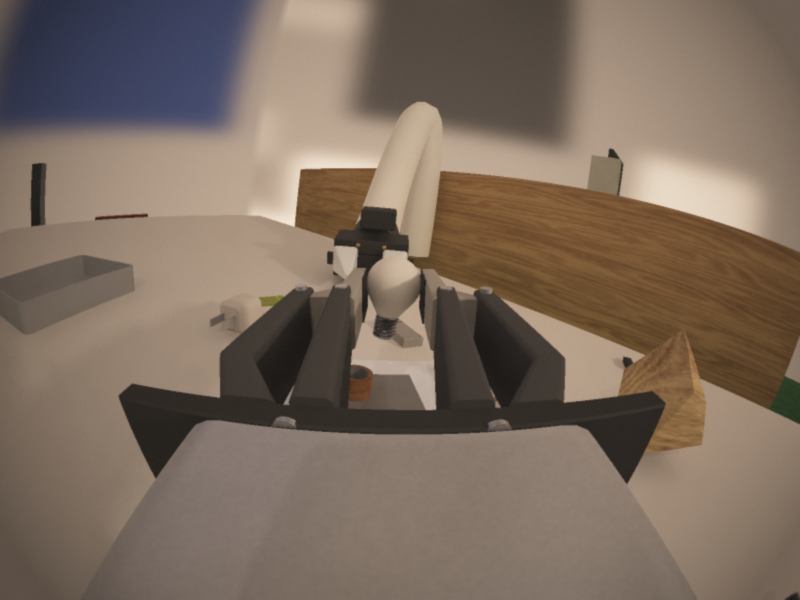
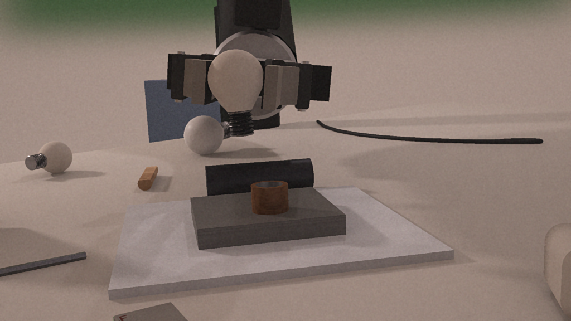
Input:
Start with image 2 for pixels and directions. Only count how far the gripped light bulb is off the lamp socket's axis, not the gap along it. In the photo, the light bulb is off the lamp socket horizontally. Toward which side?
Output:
The left side
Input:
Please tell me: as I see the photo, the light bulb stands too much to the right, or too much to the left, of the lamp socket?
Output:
Too much to the left
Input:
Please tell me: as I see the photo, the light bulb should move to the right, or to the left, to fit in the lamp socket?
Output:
To the right
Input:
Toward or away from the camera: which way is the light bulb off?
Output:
Away from the camera
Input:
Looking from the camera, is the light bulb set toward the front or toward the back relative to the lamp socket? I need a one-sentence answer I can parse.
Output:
It is set toward the back.
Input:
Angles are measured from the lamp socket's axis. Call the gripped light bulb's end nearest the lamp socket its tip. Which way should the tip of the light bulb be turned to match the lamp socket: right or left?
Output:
Left
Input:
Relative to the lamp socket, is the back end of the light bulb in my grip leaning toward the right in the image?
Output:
No
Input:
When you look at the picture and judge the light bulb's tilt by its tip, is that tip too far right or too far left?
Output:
The tip is too far right.
